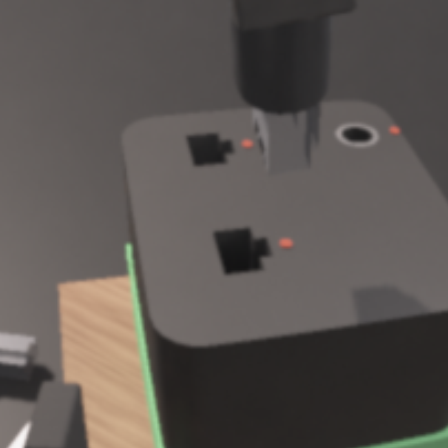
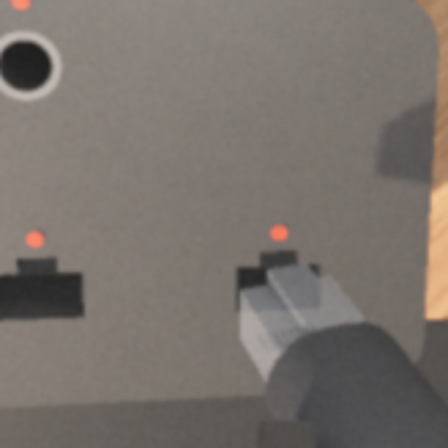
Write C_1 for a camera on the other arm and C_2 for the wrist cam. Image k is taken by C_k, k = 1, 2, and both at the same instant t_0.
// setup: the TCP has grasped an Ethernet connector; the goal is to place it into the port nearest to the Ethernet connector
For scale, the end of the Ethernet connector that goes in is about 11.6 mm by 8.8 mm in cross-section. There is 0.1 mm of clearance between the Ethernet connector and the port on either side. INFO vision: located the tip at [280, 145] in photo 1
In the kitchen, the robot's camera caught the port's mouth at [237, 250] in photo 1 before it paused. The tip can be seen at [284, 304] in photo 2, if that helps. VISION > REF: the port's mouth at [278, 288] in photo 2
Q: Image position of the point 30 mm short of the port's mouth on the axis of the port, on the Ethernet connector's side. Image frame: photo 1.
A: [240, 95]
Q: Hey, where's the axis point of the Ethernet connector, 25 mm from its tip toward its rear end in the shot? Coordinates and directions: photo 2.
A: [368, 427]
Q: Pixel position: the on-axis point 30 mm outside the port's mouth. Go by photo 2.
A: [299, 397]
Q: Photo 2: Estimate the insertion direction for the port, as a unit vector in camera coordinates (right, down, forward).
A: [-0.14, -0.31, 0.94]
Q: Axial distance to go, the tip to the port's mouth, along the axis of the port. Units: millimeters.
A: 19.8 mm
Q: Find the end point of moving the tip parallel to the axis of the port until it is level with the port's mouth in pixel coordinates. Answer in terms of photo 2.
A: [272, 242]
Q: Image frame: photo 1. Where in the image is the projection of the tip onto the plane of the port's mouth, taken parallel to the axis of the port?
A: [276, 242]
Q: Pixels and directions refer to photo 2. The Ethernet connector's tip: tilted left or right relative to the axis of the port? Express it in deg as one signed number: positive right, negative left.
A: -14
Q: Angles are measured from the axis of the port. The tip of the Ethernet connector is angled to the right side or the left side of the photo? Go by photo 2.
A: It is angled to the left side.
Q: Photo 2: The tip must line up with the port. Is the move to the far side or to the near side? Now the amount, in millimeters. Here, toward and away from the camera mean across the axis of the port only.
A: Far side, 7.0 mm
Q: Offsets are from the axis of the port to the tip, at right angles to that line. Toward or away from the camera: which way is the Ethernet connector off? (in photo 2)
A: Toward the camera
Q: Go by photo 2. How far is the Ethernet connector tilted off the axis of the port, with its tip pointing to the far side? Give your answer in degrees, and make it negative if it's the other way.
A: -9
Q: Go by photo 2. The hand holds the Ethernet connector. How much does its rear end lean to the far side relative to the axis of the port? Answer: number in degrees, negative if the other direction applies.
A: 9
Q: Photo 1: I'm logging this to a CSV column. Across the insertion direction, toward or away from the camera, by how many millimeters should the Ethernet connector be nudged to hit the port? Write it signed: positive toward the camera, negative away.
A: 2.5
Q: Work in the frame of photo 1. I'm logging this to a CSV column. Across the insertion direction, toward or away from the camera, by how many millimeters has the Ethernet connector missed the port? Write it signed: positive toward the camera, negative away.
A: -2.5
